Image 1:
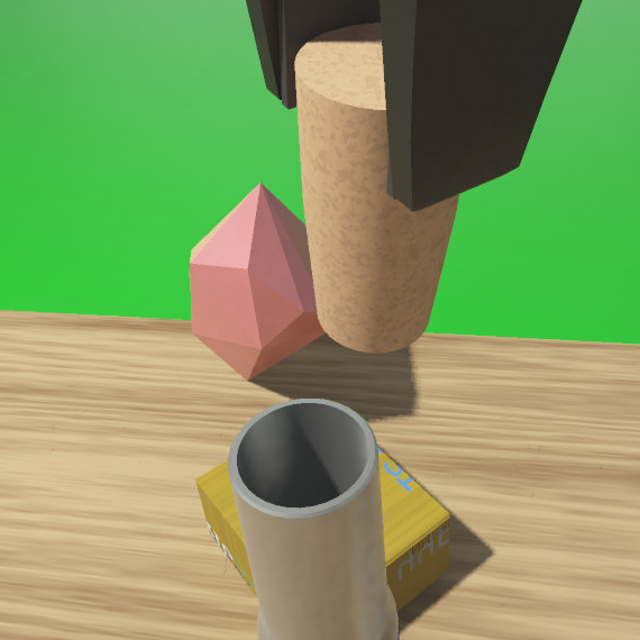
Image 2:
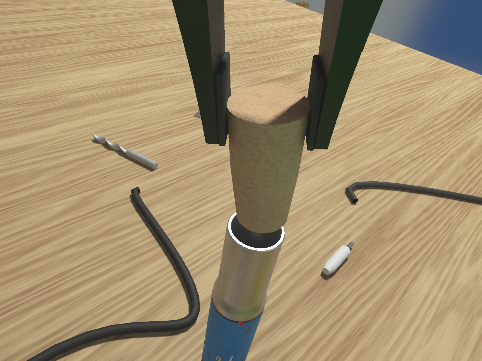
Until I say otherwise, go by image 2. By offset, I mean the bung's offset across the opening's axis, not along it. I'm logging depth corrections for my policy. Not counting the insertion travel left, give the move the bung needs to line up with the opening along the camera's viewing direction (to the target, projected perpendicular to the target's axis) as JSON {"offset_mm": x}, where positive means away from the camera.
{"offset_mm": 13.5}

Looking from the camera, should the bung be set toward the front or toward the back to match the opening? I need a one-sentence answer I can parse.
It should be set toward the back.

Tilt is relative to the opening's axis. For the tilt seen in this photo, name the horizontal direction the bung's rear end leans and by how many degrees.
Left, 8°
